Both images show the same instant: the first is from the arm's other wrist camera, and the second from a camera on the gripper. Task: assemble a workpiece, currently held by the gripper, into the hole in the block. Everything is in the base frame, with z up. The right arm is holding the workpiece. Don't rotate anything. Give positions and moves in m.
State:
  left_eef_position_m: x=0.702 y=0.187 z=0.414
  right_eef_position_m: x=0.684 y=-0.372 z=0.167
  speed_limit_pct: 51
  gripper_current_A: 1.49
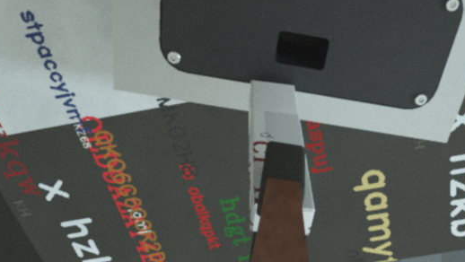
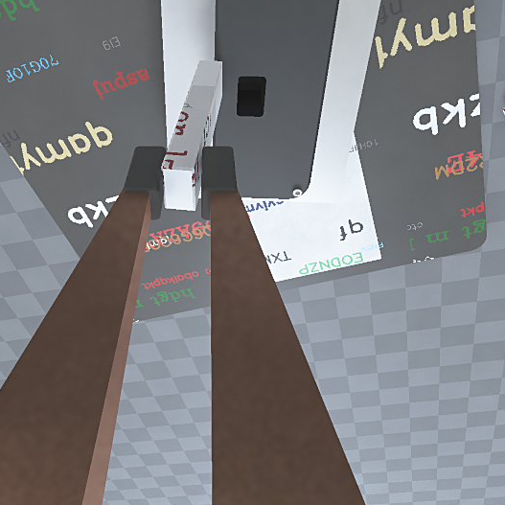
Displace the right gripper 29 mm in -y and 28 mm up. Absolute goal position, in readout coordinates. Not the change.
x=0.684 y=-0.401 z=0.195

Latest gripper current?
1.49 A
